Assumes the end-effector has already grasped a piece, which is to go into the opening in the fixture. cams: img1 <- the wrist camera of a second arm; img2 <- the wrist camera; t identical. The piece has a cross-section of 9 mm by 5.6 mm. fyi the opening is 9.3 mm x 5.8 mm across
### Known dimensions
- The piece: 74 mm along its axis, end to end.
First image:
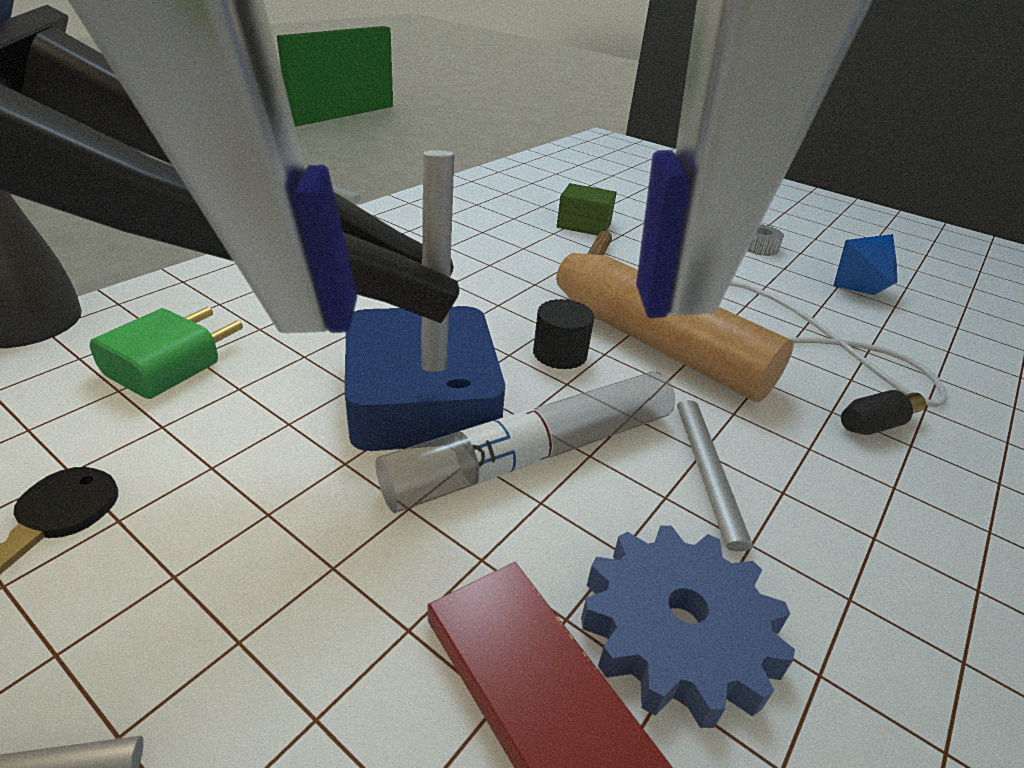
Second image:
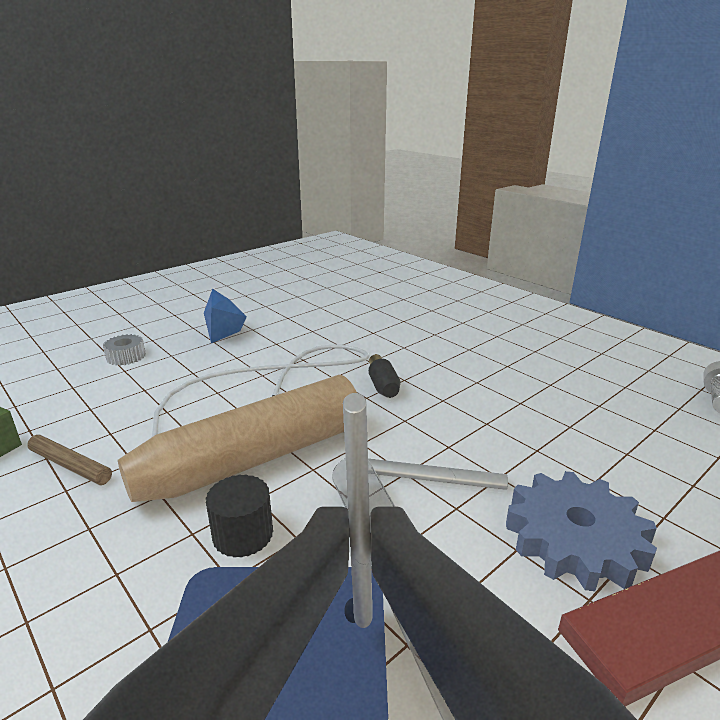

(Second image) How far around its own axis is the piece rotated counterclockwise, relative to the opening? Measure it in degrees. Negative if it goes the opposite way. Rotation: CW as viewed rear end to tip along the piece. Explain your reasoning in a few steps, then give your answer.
Across its tip, its midline runs from (353, 615) to (372, 614)
Matched to the opening, that would run from (353, 615) to (372, 614)
So it's rolled about 0°
Final answer: 0
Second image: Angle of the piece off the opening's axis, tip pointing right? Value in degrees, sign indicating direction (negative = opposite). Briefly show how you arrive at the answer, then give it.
Tip at (363, 615)
50 mm back along its center line: (357, 482)
If it were straight, that would be at (363, 484)
The difference has a component of 6.0 px left
At about 3.91 px/mm, that's 6.0 / 3.91 = 1.5 mm
Its rear end leans asin(1.5 / 50) = 2° that way, so its tip points right
Final answer: 2
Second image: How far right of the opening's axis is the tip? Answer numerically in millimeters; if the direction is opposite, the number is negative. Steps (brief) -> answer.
Tip at (363, 615), opening at (353, 610)
Gap along the axis ≈ 9.9 mm
Pushed straight in, it lands at (363, 636)
Its miss has a component of 9.6 px right
Scale that way ≈ 3.19 px/mm
Offset = 9.6 / 3.19 = 3.0 mm
Final answer: 3.0
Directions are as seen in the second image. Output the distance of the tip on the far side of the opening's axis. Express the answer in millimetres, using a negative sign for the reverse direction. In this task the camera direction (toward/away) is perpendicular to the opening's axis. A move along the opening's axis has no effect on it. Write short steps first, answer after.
The second image: tip at (363, 615), opening at (353, 610)
The first image: tip at (434, 367), opening at (458, 383)
Let g be the gap along the axis, d the offset away from the second image's camera, and s the offset to the right in the second image
s ≈ 3.0 mm
In the second image it looks -1.4 mm out along the axis: 0.61 g + 0.79 d - 0.01 s = -1.4
In the first image it looks -8.8 mm across the axis (right is positive): 0.99 d + 0.15 s = -8.8
Solving: g = 9.9 mm, d = -9.3 mm
Final answer: -9.3
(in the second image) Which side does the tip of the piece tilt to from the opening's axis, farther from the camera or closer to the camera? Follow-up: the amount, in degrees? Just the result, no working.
closer, 1 degree
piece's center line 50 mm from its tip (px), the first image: (437, 233)
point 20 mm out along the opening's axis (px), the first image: (460, 338)
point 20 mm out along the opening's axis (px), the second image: (353, 566)
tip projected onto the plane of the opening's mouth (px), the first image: (434, 389)
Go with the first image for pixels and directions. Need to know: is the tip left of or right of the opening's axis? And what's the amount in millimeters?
left, 8.9 mm
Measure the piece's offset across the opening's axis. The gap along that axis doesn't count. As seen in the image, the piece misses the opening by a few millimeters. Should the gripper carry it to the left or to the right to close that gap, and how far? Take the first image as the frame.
To the right, 8.9 mm
